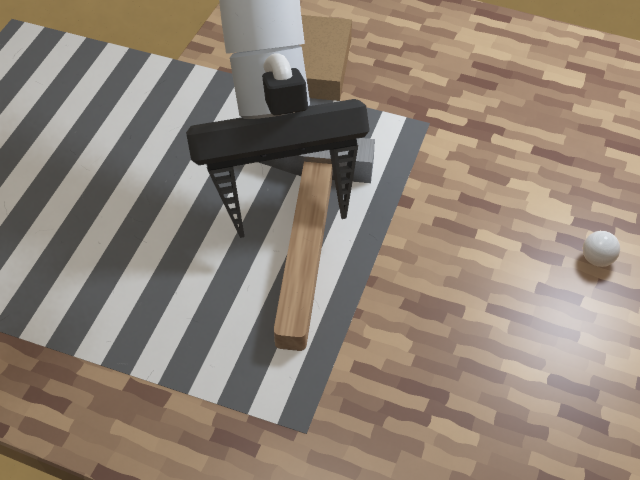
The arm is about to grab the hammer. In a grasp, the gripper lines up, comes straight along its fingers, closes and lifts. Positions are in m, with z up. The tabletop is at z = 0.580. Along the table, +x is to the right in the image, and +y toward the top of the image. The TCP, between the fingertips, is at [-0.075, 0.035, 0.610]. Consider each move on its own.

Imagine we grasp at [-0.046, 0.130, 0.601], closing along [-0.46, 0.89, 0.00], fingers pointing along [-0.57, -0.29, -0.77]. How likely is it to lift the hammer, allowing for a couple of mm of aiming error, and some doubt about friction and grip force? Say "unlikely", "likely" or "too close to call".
too close to call

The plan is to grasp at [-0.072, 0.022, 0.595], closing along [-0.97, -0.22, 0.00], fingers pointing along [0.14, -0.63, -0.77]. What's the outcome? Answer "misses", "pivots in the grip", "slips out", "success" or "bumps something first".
pivots in the grip

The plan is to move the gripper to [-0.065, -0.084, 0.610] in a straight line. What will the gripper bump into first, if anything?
Nothing

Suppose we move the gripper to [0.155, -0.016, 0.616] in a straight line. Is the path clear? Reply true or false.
true

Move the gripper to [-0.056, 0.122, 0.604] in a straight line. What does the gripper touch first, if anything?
The hammer
